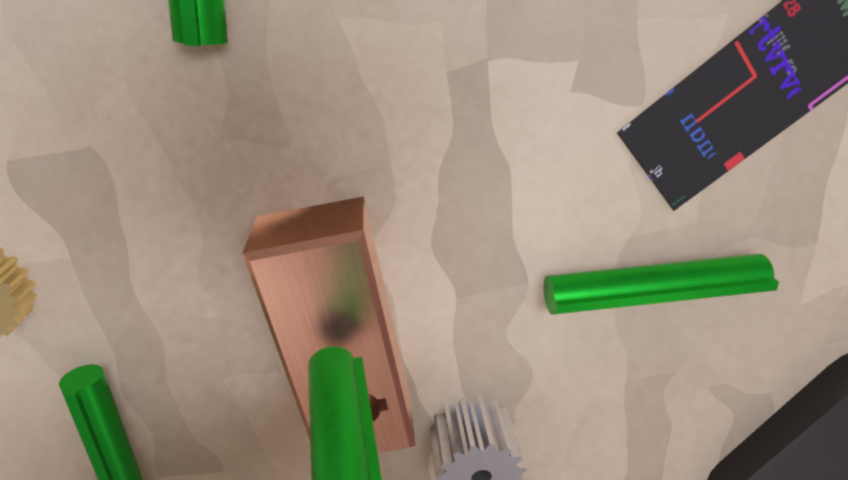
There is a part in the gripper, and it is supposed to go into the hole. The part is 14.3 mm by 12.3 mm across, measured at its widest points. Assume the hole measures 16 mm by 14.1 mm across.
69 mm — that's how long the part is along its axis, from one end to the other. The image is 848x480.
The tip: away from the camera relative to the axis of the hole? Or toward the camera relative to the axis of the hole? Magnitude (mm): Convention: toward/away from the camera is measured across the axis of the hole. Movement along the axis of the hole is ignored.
23.6 mm toward
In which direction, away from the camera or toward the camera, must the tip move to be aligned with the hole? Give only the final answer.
away
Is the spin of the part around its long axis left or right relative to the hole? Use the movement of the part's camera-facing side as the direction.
right
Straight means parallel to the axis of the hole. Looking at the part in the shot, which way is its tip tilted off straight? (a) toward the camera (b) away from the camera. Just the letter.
a
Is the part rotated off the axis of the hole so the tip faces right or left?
left
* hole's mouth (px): (357, 409)
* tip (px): (331, 364)
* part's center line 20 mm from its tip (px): (336, 423)
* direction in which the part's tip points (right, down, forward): [-0.19, -0.48, 0.85]
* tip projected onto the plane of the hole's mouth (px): (333, 344)
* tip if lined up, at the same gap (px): (356, 431)
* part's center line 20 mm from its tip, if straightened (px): (327, 421)
